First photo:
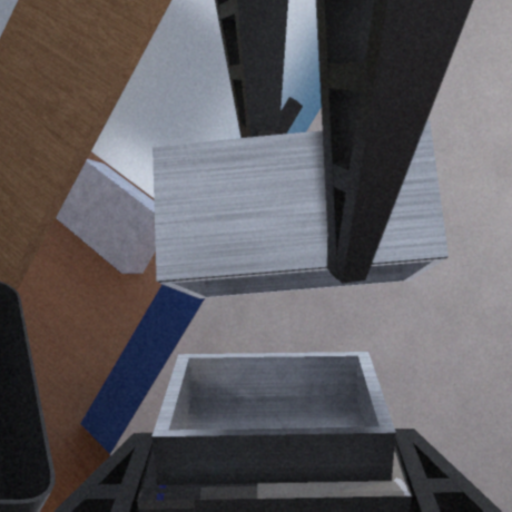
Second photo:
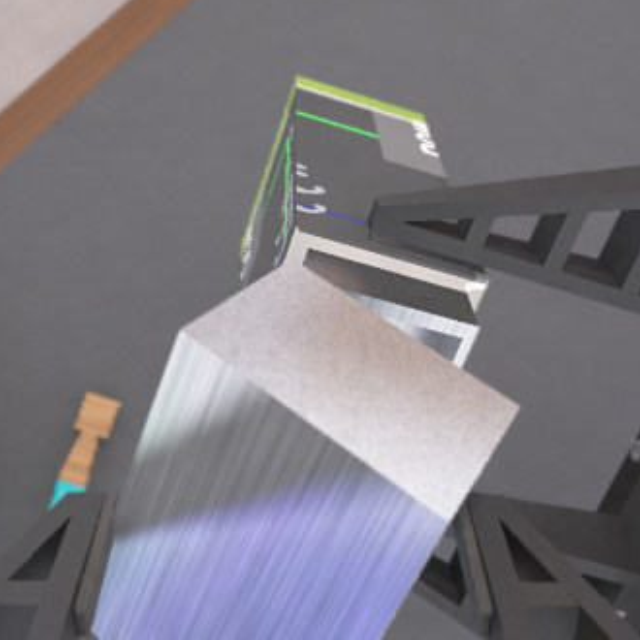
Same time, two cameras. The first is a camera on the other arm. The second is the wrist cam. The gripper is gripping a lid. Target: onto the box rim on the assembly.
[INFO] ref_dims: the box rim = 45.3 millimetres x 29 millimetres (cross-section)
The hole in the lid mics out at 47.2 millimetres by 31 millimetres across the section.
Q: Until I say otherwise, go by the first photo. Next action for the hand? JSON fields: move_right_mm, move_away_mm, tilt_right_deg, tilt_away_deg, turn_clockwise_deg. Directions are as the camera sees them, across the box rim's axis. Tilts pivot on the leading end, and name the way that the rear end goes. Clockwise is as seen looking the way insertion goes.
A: {"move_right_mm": -6.1, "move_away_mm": -6.1, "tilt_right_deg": 5, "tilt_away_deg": -30, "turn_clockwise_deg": -3}
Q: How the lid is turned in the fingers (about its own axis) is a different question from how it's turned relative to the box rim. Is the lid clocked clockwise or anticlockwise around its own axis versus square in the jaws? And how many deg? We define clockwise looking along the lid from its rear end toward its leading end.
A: clockwise, 21.3°
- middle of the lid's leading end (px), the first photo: (302, 281)
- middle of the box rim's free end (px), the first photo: (274, 388)
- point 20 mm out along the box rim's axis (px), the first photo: (273, 302)
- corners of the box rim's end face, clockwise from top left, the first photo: (178, 354), (368, 351), (395, 432), (151, 436)
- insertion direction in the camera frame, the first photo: [0.00, 0.95, 0.32]
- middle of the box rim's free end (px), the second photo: (349, 416)
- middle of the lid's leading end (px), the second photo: (332, 466)
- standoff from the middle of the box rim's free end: 22 mm
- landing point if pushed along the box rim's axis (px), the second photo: (328, 377)
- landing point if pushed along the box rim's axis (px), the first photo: (301, 372)
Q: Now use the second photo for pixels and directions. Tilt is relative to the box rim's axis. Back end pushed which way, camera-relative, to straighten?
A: Away from the camera.
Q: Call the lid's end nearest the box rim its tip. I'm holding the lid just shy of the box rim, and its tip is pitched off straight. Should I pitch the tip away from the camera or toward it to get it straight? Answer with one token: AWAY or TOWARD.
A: TOWARD
